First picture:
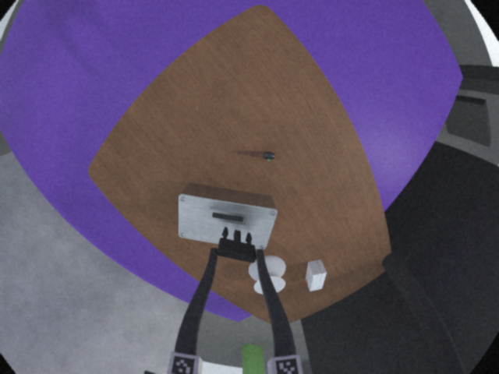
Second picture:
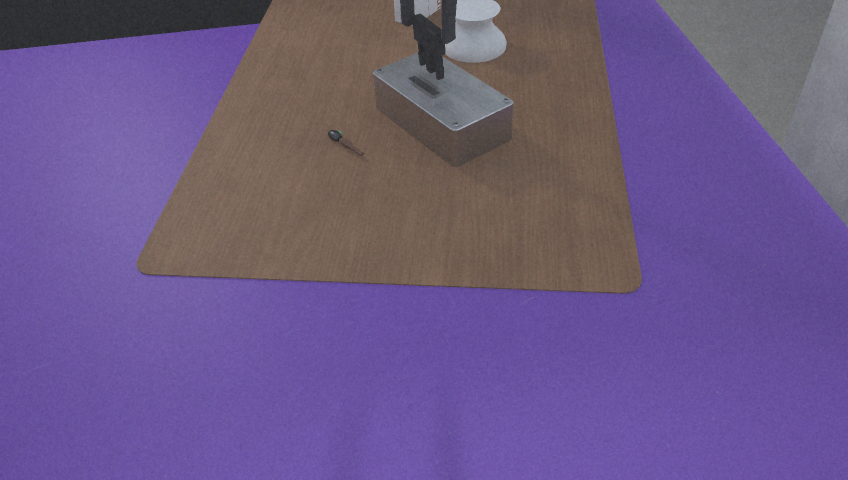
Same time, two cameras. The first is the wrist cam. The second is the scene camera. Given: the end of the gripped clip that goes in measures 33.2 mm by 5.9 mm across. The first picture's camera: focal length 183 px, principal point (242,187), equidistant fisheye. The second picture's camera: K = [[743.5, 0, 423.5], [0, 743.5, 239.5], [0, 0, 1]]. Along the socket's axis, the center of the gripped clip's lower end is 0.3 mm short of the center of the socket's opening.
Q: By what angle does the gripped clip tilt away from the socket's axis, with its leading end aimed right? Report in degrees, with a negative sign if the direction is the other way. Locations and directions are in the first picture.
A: -1

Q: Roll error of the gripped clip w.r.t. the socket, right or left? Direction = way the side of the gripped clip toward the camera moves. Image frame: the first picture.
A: right

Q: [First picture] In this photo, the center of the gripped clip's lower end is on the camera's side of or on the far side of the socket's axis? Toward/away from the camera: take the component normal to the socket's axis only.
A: far side

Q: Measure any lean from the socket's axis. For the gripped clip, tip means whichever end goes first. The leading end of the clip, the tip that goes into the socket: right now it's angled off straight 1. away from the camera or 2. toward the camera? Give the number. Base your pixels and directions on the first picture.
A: 1

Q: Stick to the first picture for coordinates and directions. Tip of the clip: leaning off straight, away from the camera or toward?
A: Away

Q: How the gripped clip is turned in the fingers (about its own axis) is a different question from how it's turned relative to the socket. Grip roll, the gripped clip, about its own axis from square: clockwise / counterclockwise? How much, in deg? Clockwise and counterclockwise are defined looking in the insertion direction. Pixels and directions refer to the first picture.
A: clockwise, 15°
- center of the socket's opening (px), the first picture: (227,217)
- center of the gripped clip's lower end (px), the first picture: (237,232)
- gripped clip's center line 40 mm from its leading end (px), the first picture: (237,255)
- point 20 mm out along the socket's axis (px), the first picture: (226,228)
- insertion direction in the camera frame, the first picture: [-0.01, -0.39, 0.92]
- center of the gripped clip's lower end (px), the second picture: (431,71)
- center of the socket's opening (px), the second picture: (423,85)
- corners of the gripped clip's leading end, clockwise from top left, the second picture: (419,64), (425,61), (444,77), (438,80)
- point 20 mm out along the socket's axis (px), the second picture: (422,62)
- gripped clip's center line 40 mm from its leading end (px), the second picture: (427,25)
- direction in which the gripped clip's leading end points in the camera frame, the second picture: [0.08, 0.71, 0.70]
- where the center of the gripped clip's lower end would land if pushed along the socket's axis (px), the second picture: (431,71)
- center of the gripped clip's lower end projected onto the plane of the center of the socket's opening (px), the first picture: (237,231)

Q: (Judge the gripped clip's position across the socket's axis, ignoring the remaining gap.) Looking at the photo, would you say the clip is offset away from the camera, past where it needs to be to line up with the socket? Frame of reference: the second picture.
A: Yes

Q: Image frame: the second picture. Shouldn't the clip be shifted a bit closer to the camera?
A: Yes
